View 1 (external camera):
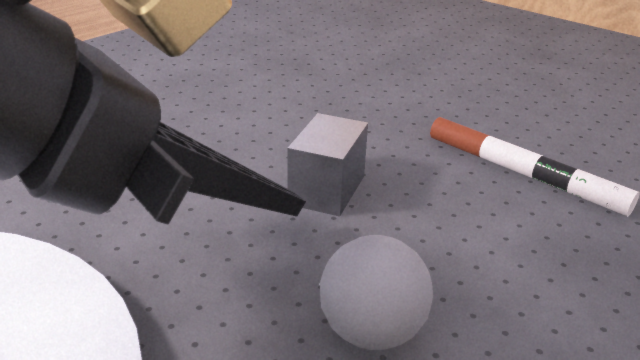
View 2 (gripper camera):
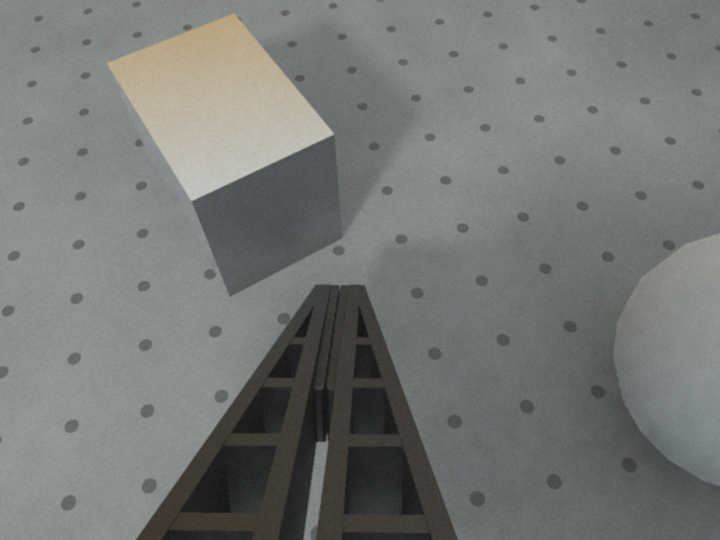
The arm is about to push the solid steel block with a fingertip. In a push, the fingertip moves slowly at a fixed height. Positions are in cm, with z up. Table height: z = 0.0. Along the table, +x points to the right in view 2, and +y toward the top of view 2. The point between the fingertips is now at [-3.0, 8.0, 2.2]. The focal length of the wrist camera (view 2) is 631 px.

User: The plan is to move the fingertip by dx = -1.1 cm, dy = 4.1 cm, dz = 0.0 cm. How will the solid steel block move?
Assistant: It slides, and turns counterclockwise by about 20° (seen from above).

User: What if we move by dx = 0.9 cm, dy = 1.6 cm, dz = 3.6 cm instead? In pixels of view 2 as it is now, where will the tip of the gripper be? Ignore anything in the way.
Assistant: [384, 125]

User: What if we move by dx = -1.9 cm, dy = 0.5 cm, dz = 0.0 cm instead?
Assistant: [254, 285]

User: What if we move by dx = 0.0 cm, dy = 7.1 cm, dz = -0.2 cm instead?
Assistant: [345, 80]

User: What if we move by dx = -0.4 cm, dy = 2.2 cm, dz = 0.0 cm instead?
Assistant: [323, 223]

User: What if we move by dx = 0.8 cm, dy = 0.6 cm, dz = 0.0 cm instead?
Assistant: [376, 281]
